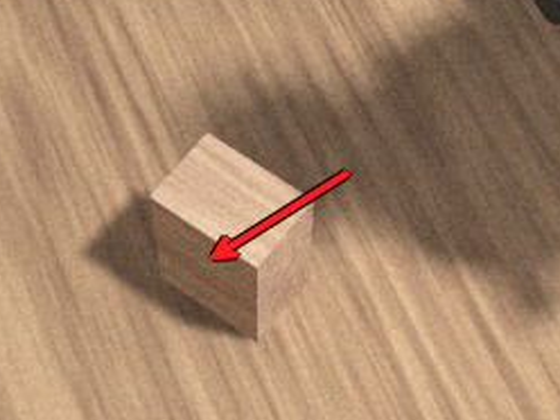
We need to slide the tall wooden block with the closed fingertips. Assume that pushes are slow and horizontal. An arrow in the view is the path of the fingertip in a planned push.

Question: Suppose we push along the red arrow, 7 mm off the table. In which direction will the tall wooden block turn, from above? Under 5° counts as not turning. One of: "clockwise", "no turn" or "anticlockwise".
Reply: anticlockwise
